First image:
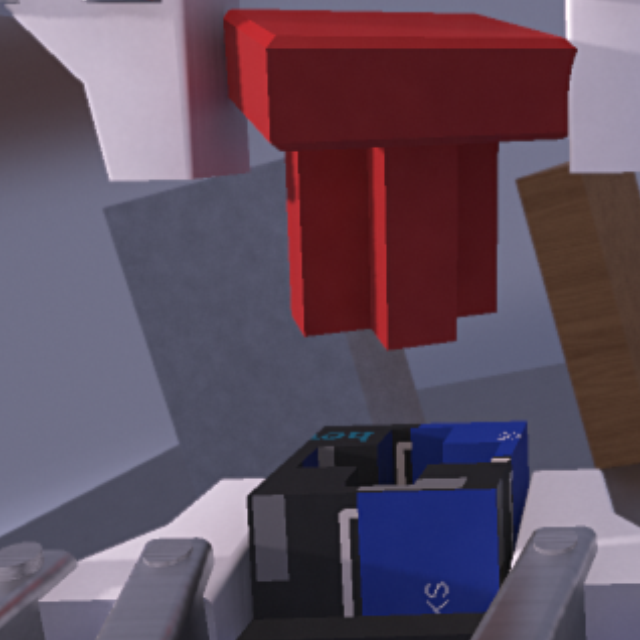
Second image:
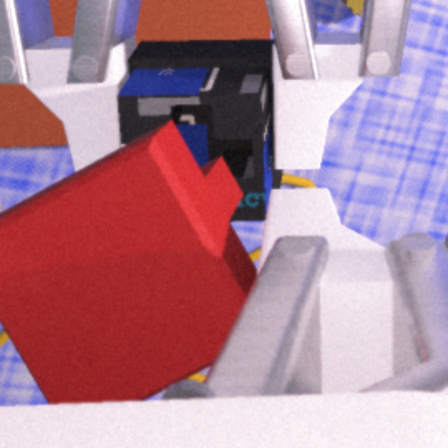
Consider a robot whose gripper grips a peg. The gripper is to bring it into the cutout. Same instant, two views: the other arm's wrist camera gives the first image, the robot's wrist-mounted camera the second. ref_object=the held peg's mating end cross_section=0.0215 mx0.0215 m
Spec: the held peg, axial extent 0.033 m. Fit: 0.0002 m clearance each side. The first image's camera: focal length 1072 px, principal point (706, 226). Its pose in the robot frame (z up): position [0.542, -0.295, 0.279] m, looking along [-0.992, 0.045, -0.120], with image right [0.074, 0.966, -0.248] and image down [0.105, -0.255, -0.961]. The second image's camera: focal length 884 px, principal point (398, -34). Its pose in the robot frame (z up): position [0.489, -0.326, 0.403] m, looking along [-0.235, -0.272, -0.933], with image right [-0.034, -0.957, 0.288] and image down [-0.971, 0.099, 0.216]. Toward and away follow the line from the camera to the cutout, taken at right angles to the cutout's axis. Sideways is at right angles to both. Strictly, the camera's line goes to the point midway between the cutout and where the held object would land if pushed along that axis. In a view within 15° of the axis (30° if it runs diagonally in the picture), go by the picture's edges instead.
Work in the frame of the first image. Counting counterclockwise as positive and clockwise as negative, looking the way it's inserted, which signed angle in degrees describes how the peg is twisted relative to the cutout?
29°
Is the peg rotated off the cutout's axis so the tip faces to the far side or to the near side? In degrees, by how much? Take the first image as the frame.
10° to the far side
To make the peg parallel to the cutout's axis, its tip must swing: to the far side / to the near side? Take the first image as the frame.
near side
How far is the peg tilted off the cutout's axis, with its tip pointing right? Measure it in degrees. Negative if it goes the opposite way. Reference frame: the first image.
-1
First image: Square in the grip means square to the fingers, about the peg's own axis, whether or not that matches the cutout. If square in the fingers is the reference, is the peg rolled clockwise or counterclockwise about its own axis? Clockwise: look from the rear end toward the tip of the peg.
counterclockwise
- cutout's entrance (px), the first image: (401, 454)
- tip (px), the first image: (396, 313)
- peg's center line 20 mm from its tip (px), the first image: (393, 142)
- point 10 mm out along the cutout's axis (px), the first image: (398, 370)
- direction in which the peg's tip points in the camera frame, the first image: [-0.06, 0.96, 0.26]
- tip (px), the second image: (176, 205)
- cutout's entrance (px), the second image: (193, 159)
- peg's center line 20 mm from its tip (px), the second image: (139, 253)
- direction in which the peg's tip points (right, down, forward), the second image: [0.01, -0.08, 1.00]
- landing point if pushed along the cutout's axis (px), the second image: (193, 159)
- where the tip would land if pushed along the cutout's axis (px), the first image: (402, 454)
